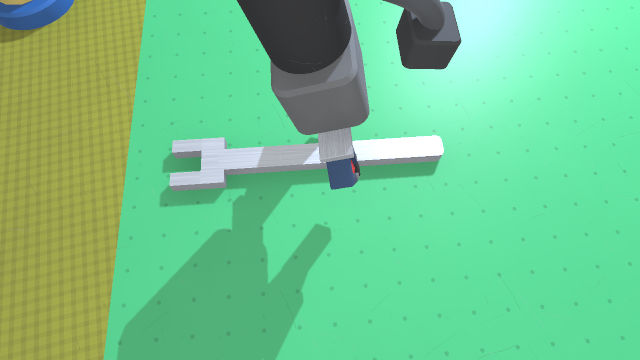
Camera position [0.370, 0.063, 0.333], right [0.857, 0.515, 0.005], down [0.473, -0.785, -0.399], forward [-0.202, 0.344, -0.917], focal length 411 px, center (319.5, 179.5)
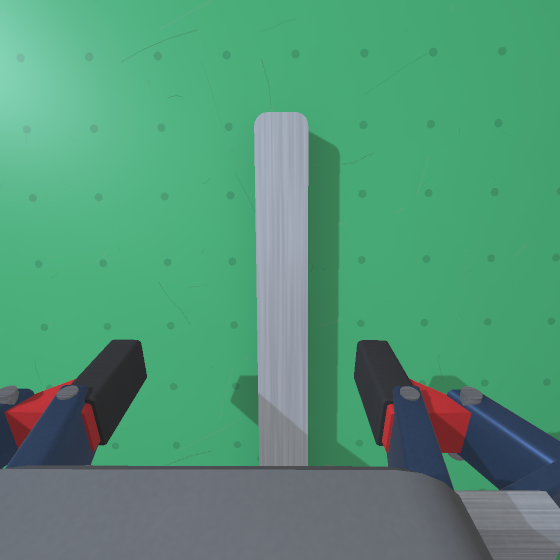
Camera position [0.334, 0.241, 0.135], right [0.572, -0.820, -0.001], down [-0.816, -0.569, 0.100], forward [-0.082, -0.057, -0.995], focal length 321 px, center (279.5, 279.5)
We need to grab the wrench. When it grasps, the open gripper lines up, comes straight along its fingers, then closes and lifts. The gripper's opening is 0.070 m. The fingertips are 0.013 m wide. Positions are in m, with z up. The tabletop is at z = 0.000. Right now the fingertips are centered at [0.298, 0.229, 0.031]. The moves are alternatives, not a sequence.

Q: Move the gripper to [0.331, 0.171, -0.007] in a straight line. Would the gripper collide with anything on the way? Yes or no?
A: Yes

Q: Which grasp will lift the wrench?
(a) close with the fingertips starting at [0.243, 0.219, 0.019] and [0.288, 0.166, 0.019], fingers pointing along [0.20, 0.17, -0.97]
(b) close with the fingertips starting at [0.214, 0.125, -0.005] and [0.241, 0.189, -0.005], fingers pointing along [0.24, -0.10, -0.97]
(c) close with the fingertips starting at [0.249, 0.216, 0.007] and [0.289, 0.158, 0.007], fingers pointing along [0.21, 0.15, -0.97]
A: (c)

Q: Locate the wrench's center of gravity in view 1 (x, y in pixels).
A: [296, 157]

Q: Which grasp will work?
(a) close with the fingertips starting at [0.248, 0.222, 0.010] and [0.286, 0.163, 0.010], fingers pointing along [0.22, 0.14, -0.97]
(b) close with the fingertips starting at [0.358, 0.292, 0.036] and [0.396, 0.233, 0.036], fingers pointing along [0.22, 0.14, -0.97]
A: (a)

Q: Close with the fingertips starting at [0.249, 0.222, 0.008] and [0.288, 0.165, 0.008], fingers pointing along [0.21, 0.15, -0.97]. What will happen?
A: It's held firmly, and lifts cleanly.

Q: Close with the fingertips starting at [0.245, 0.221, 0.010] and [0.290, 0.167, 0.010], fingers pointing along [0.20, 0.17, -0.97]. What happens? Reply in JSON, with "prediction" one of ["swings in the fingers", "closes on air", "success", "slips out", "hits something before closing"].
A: {"prediction": "success"}

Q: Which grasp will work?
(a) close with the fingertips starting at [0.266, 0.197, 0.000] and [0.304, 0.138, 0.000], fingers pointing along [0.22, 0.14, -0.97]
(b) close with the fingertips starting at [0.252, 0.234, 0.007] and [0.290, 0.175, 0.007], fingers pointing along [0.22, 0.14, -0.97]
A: (b)

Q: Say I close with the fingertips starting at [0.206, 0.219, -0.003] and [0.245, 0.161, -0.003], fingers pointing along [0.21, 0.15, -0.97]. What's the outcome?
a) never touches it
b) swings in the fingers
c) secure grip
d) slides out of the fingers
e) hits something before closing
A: e
